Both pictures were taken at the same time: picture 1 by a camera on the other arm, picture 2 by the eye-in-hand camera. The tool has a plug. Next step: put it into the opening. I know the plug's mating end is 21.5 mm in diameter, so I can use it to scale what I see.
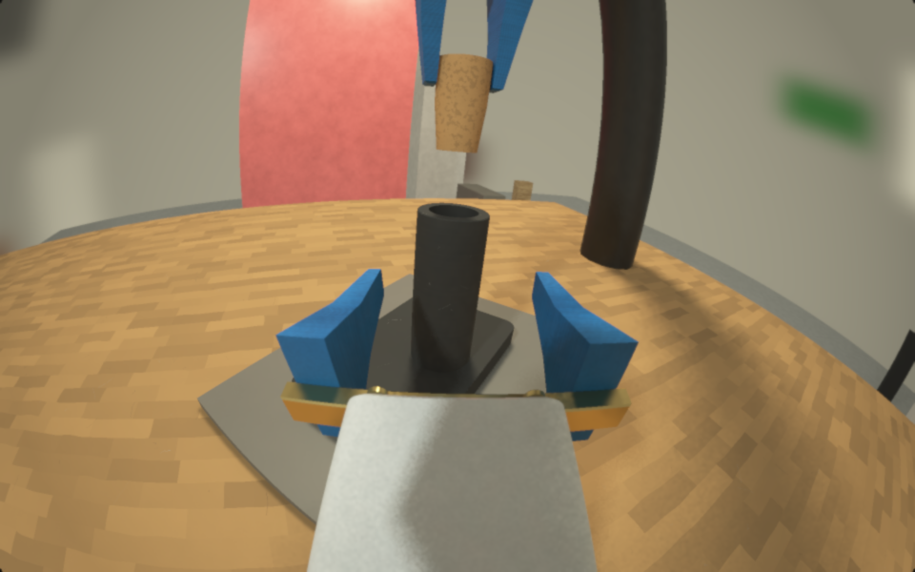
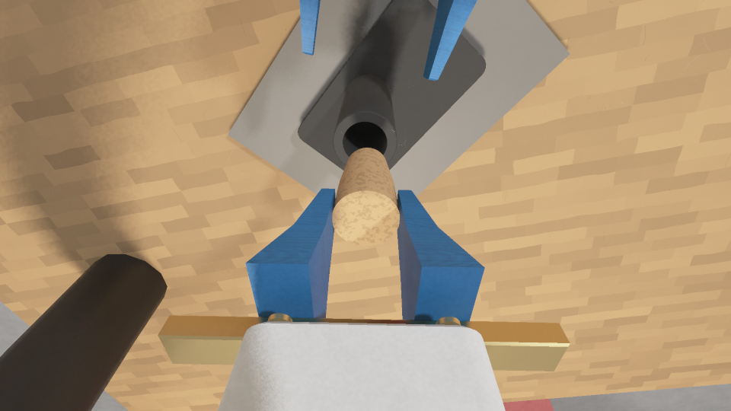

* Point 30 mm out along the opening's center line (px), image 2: [363, 171]

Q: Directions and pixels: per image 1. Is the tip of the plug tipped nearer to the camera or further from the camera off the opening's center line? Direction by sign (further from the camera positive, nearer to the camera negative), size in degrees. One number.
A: -0.3
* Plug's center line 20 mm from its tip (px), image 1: [460, 104]

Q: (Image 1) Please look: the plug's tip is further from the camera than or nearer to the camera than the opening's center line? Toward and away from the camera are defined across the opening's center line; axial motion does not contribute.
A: Nearer

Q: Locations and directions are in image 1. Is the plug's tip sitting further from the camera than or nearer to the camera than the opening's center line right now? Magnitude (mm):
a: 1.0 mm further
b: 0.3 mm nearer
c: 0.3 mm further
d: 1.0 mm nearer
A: d
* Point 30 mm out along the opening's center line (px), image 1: [460, 142]
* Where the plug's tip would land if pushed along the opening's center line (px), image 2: [368, 142]

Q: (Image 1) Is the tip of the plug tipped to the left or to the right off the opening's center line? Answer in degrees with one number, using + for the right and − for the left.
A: 0.8
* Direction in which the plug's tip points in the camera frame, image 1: [-0.09, 0.90, 0.44]
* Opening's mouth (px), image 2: [364, 143]
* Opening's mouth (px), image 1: [453, 210]
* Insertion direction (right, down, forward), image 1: [-0.10, 0.89, 0.44]
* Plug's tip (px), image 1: [456, 150]
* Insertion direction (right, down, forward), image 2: [0.02, -0.55, 0.84]
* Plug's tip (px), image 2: [366, 166]
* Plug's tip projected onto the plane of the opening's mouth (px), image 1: [450, 211]

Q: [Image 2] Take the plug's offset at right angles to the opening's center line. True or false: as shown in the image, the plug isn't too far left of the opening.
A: True

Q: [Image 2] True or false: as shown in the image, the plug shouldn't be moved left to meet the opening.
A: False

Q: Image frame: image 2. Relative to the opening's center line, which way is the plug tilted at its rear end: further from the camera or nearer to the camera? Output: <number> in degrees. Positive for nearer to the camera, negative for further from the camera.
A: -0.4
